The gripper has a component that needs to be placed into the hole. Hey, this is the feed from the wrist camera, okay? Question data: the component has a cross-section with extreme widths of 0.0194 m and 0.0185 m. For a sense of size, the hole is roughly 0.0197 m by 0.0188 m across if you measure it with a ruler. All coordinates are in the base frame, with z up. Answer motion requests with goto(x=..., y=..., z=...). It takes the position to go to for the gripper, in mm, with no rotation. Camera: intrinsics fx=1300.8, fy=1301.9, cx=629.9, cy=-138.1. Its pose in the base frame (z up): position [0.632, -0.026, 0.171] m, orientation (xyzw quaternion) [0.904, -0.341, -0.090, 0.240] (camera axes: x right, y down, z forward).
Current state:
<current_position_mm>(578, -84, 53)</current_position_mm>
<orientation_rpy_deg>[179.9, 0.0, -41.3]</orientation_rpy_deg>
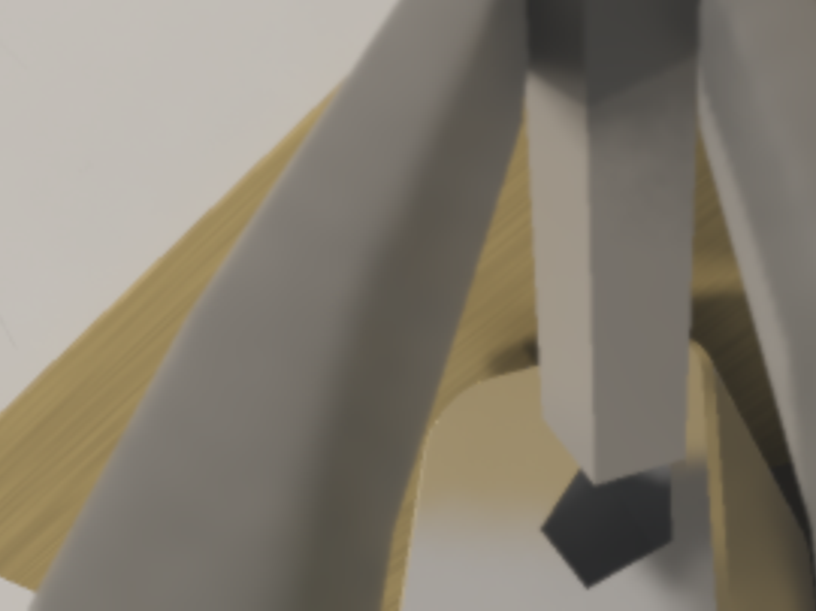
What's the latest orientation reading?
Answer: [179.9, 0.0, -41.3]
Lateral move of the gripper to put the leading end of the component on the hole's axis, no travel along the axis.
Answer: goto(x=573, y=-82, z=58)
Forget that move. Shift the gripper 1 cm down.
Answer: goto(x=578, y=-84, z=43)
